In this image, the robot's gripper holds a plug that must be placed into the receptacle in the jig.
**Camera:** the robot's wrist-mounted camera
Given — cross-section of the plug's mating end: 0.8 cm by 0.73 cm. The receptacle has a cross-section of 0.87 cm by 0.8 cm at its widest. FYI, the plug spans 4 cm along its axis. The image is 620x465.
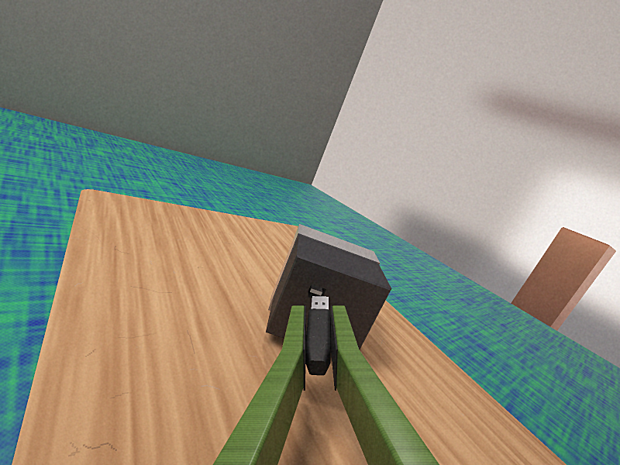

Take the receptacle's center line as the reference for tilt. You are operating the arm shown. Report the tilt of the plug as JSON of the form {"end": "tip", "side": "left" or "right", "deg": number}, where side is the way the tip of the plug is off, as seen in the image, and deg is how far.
{"end": "tip", "side": "right", "deg": 4}
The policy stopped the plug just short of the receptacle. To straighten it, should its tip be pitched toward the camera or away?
Its tip should be pitched away from the camera.
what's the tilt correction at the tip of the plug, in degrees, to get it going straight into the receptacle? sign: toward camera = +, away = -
-8°
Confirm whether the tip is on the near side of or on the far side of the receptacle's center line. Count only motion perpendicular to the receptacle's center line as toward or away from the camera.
Near side
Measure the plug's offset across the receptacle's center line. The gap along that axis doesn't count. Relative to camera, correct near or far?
Far
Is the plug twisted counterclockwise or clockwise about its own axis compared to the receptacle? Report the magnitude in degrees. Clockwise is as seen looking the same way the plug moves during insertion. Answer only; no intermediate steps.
Counterclockwise, 21°
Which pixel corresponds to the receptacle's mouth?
(316, 292)
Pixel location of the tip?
(320, 302)
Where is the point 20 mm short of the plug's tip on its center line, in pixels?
(319, 331)
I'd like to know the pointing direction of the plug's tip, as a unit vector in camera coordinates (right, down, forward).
[0.06, -0.44, 0.90]
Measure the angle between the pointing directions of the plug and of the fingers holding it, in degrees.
9°
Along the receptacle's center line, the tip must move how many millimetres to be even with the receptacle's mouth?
11.6 mm
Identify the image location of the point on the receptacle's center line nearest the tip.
(316, 304)
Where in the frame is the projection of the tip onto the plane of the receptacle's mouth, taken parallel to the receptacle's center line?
(319, 290)
